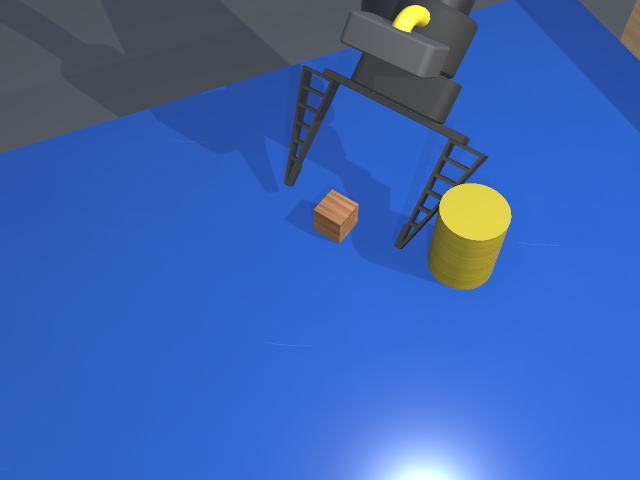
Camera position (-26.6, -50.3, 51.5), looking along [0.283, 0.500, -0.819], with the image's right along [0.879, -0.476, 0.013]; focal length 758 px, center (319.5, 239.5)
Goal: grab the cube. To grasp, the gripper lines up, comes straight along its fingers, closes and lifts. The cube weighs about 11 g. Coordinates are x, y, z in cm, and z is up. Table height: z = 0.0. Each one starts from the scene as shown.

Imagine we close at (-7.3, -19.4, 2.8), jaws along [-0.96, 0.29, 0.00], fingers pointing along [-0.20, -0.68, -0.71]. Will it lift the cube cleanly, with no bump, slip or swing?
No

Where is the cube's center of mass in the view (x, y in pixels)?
(335, 216)

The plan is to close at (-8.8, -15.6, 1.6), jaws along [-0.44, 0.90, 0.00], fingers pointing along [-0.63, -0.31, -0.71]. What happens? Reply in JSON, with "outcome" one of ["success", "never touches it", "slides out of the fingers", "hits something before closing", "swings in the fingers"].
{"outcome": "success"}

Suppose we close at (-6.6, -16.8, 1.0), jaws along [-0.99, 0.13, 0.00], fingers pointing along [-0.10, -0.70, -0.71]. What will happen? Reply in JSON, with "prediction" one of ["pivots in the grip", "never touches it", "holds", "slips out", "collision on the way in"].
{"prediction": "slips out"}

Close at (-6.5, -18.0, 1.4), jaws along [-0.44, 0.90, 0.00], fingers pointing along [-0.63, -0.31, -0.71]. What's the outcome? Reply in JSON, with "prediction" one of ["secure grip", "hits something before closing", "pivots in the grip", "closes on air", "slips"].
{"prediction": "secure grip"}

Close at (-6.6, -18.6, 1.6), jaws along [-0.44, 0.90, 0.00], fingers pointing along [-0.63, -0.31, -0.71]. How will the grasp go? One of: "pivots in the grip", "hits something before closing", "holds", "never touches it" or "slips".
holds

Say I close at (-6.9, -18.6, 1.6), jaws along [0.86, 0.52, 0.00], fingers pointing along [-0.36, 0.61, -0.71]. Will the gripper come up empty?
No

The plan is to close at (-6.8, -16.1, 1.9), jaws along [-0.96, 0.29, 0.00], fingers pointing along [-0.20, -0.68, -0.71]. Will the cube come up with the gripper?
No

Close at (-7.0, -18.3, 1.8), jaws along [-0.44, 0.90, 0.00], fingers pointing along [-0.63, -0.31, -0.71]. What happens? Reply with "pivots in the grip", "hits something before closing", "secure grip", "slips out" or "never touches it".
secure grip

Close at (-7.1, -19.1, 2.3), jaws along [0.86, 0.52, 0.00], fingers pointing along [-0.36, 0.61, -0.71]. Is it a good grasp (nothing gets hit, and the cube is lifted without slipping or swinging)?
Yes
